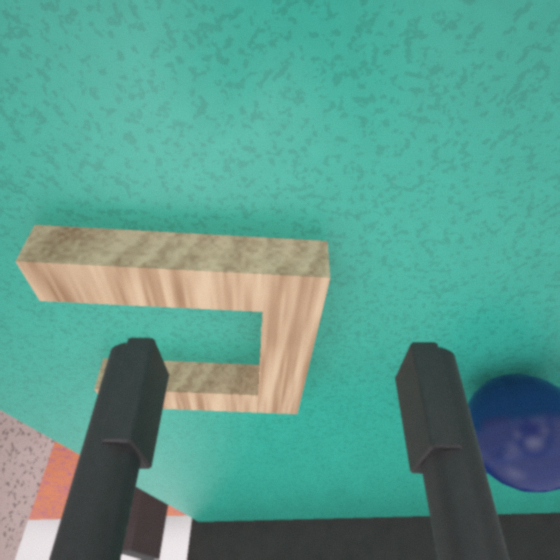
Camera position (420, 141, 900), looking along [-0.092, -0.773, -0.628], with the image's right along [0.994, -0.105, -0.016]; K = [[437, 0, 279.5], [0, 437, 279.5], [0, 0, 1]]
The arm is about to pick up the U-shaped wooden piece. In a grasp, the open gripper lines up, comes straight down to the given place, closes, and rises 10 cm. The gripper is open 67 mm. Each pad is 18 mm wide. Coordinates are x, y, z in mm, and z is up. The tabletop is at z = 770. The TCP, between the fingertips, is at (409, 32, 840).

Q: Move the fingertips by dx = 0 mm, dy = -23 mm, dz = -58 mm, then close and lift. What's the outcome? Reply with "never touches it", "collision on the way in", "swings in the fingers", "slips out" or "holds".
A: collision on the way in

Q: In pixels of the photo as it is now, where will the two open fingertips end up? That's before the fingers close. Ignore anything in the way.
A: (207, 258) and (373, 260)

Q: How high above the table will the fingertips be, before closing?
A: 13 mm

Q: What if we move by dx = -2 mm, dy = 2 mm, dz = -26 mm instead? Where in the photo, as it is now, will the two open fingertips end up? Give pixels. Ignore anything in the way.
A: (169, 280) and (381, 283)

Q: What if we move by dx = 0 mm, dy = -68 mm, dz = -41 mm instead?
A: (225, 350) and (371, 352)

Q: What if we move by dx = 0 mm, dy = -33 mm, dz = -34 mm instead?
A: (205, 320) and (378, 322)

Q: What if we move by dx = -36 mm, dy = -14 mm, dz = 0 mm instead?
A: (64, 382) and (278, 386)

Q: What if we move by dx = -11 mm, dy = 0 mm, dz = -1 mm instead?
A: (126, 354) and (361, 357)

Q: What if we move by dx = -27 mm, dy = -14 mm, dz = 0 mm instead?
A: (93, 382) and (308, 385)

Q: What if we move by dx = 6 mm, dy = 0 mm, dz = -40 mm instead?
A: (203, 250) and (402, 253)
